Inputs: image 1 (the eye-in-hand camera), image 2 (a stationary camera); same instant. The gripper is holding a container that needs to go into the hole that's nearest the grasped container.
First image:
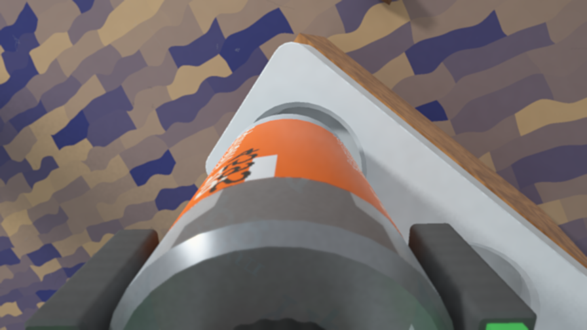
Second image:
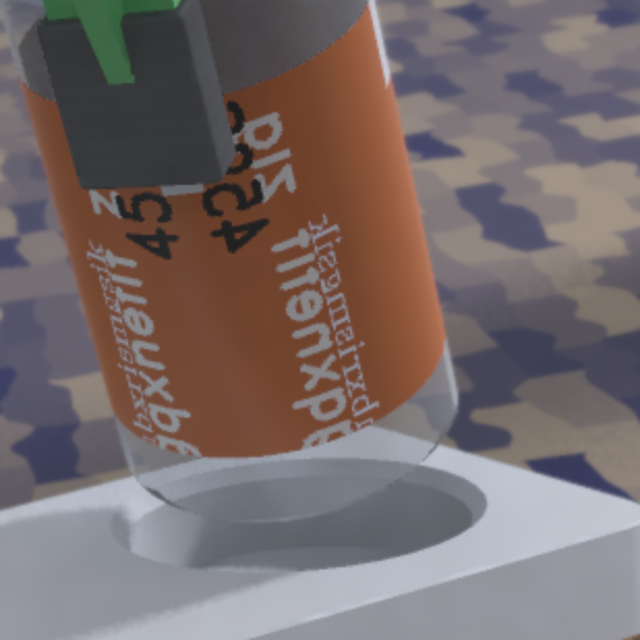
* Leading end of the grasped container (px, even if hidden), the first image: [288, 176]
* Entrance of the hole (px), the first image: [299, 168]
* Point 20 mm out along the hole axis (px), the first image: [280, 186]
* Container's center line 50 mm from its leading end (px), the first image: [285, 259]
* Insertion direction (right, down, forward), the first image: [0.33, -0.28, 0.90]
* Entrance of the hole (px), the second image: [295, 511]
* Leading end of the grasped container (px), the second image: [291, 430]
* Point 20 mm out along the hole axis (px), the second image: [281, 367]
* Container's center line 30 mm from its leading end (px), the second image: [244, 240]
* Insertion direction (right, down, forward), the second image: [0.13, 0.98, 0.17]
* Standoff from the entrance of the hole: 11.1 mm
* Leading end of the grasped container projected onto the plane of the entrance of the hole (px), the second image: [299, 510]
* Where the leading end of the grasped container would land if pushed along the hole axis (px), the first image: [298, 167]
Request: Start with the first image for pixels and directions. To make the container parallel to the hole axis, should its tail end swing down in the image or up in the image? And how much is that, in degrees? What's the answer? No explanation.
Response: Up, 1°
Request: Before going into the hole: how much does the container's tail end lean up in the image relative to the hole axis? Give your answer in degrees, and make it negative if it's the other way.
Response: -1
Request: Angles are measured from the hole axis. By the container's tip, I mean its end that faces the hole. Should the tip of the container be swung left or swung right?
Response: It should be swung right.
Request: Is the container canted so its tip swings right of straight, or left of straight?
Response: Left
